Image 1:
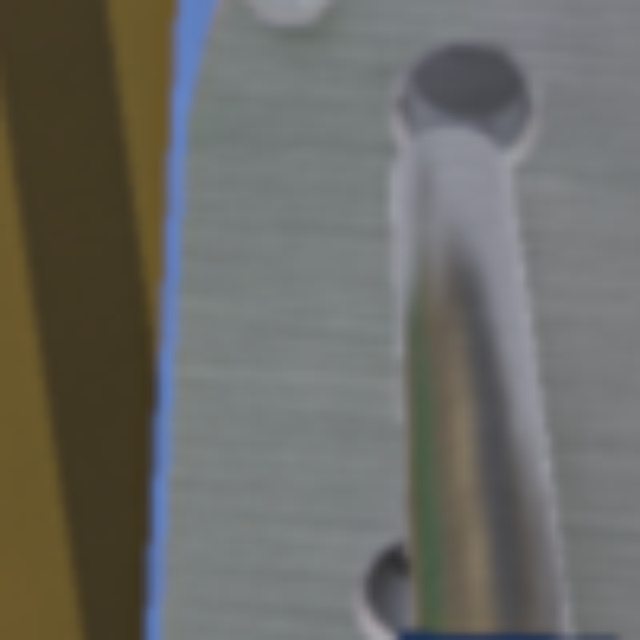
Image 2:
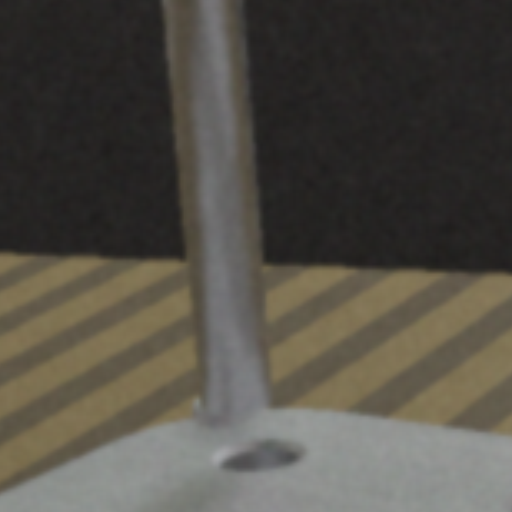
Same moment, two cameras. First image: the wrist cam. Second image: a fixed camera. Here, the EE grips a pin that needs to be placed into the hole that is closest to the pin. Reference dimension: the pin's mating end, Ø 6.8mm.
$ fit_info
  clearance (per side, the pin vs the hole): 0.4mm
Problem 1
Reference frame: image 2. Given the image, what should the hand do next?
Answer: Swing the pin's tail end 6 degrees to the far side, pivoting on its tip. Shift the pin 1.6 mm right and 1.1 mm to the far side. Then guide it straight in.
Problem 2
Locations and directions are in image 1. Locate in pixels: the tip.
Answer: (450, 181)
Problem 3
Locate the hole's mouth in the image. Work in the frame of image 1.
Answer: (465, 110)
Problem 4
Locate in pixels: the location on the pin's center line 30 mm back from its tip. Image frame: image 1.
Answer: (480, 508)
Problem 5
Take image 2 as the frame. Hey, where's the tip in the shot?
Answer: (236, 401)
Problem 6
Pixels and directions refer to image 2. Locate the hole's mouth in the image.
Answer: (259, 455)
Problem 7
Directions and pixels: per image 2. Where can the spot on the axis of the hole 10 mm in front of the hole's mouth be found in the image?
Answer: (248, 352)
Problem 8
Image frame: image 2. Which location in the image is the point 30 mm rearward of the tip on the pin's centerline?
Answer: (210, 86)
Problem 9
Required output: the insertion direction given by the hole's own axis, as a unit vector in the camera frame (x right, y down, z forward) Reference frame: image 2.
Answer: [0.10, 0.95, 0.29]
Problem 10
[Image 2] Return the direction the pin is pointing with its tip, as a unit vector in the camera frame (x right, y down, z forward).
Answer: [0.08, 0.92, 0.39]
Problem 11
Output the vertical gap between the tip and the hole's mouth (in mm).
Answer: 5.8 mm
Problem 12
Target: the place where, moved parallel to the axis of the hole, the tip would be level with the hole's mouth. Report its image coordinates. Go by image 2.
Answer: (242, 460)
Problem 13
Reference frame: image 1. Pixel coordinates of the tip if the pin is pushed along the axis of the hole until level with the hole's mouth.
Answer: (454, 138)
